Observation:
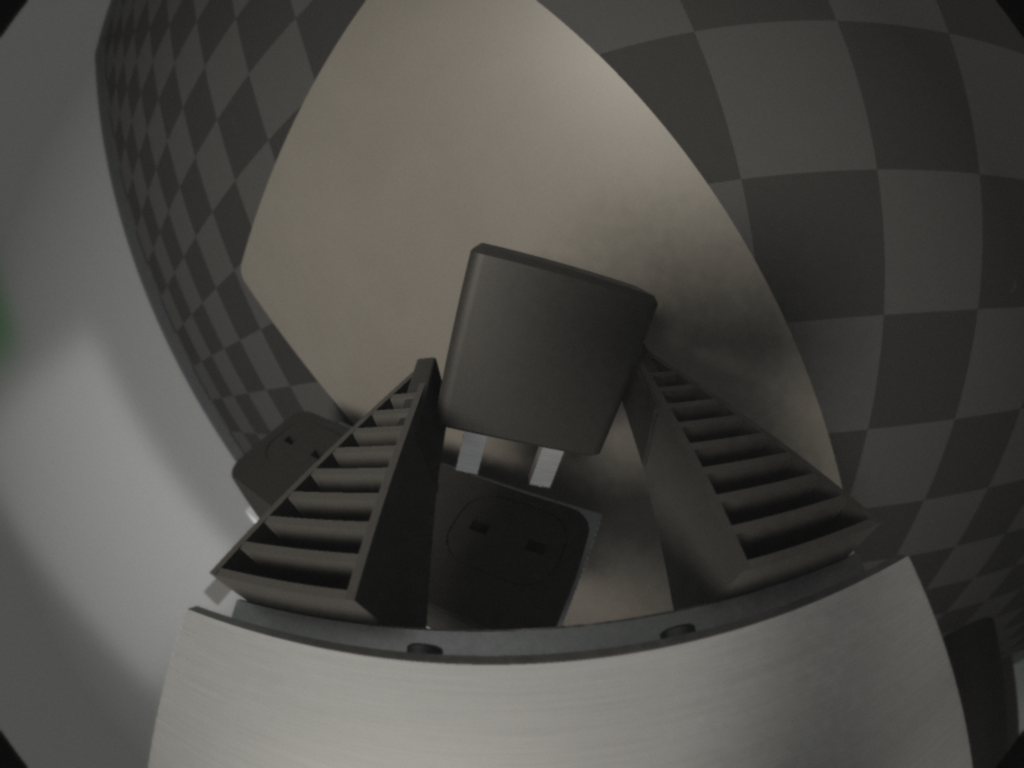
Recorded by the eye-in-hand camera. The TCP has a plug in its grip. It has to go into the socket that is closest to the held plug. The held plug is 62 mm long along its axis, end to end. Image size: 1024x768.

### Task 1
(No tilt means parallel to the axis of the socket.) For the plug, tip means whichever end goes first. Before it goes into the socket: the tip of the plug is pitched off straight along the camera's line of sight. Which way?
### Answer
Toward the lens

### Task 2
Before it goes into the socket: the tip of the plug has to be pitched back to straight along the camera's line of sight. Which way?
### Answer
Away from the lens

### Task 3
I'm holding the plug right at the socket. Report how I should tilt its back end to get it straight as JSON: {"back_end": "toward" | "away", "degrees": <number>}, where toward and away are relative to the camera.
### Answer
{"back_end": "toward", "degrees": 11}

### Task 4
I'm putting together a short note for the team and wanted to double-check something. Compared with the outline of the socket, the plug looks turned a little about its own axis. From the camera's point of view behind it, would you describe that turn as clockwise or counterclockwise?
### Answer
Counterclockwise

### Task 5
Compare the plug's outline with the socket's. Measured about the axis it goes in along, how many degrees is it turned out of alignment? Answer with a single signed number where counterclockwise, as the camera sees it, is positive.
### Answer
+24 degrees

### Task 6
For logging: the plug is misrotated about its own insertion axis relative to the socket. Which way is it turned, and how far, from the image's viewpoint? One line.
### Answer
counterclockwise 24 degrees

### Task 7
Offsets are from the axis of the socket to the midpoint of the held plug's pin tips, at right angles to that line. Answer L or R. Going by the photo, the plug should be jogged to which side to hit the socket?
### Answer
R

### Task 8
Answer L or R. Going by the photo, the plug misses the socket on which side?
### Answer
L

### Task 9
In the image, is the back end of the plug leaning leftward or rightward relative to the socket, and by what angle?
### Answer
Rightward, 15°

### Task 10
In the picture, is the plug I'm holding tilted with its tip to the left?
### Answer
Yes

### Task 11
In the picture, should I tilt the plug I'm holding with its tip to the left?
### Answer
No
